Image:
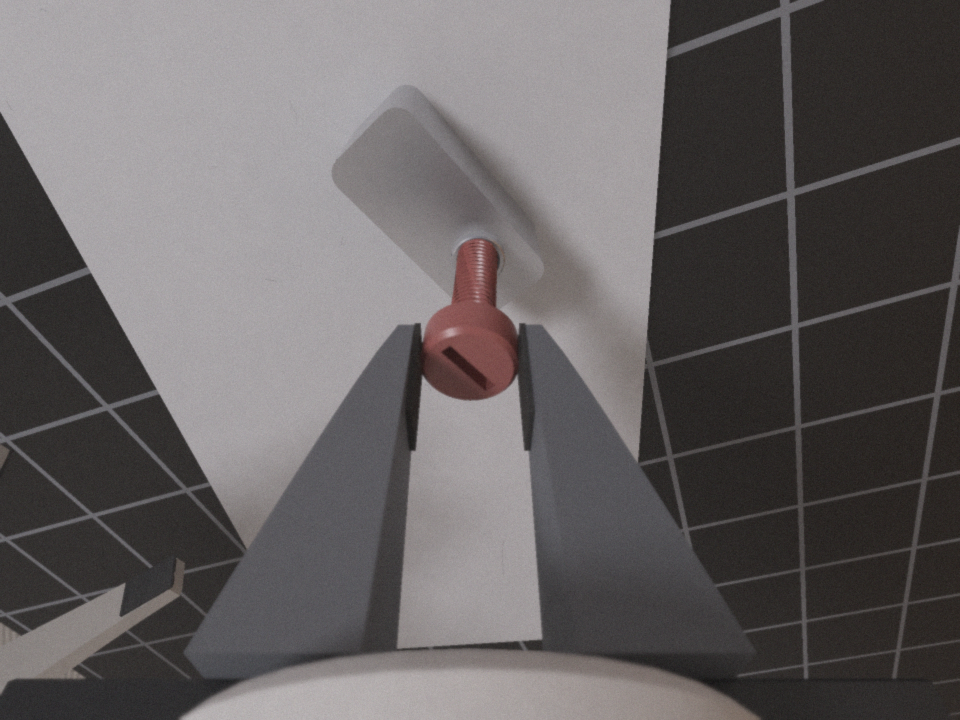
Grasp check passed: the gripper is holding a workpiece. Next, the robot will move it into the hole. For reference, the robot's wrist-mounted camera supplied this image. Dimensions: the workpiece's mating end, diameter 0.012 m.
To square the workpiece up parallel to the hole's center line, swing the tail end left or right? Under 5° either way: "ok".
ok
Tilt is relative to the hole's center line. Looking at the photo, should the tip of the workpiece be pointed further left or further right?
It should be pointed further left.
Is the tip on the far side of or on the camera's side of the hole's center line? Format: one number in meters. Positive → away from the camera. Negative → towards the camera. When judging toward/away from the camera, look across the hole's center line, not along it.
-0.0024
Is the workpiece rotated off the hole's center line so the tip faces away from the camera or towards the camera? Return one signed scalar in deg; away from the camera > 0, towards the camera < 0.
-5.1
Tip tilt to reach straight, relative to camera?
5.1° away from the camera.
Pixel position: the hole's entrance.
[478, 261]
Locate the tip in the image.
[477, 255]
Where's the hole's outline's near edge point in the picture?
[477, 241]
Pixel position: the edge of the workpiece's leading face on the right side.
[497, 255]
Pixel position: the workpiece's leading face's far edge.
[478, 272]
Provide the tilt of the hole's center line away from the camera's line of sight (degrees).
26.2°
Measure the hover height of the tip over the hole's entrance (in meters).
0.0011 m
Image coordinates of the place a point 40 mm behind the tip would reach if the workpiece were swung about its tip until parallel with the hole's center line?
[479, 329]
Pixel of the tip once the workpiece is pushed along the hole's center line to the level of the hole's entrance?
[477, 254]
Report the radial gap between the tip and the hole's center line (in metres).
0.0024 m
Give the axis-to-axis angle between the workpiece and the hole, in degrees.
6.0°
